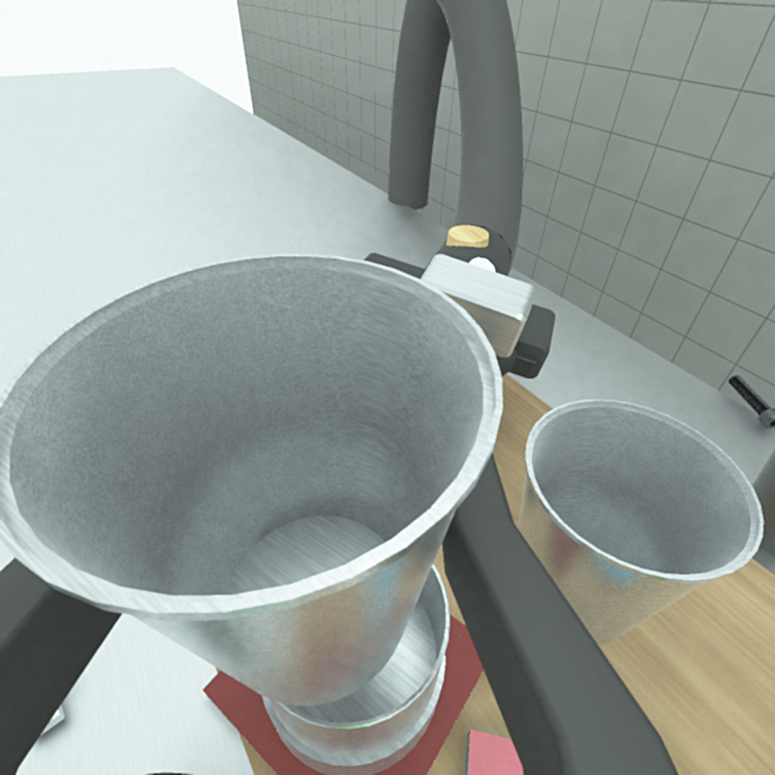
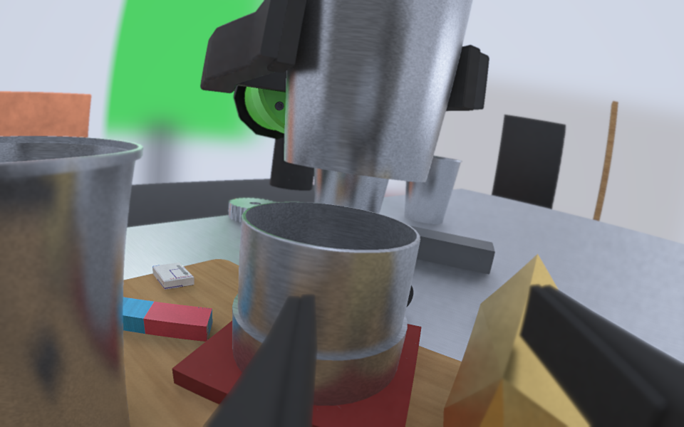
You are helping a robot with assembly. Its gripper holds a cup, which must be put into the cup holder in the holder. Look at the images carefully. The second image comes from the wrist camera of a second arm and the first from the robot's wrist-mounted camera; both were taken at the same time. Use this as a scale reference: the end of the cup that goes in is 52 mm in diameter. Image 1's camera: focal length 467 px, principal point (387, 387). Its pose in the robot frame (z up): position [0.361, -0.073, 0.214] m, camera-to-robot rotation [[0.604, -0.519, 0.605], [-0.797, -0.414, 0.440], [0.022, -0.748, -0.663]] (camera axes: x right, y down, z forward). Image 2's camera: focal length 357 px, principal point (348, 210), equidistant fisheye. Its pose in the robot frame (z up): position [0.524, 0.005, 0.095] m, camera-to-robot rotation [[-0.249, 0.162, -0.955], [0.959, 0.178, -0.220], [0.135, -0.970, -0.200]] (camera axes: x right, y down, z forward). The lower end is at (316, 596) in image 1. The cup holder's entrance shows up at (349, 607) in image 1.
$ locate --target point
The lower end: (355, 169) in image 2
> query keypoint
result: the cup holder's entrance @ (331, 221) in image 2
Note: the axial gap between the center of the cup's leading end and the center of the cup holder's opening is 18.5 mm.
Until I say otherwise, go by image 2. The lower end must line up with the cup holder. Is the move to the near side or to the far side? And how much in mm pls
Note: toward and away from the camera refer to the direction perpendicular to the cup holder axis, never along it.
7.9 mm to the near side
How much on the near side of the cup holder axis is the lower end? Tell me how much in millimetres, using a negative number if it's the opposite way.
-7.9
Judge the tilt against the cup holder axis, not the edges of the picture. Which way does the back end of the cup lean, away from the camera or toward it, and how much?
Away from the camera, 2 degrees.
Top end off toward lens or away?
away
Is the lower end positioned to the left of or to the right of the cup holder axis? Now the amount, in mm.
5.9 mm right
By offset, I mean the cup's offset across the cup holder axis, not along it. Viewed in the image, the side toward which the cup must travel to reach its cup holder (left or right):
Left
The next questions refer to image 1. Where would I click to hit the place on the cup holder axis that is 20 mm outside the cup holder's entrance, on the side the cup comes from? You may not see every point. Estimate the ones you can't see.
(347, 577)
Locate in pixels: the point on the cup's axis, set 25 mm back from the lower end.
(305, 552)
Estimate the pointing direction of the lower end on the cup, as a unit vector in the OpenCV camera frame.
[0.00, 0.73, 0.68]
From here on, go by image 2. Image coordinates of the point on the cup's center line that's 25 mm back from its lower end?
(365, 102)
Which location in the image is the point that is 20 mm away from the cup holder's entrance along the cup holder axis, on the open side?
(339, 164)
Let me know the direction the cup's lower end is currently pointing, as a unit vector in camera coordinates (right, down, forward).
[-0.15, 0.97, 0.17]
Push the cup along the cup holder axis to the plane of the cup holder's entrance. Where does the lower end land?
(348, 218)
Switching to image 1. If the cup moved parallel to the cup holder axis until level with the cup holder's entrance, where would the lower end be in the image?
(321, 623)
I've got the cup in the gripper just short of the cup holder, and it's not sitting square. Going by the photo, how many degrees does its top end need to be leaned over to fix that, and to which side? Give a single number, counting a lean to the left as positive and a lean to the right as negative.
-2°
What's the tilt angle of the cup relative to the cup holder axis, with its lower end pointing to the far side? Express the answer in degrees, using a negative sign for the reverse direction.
1
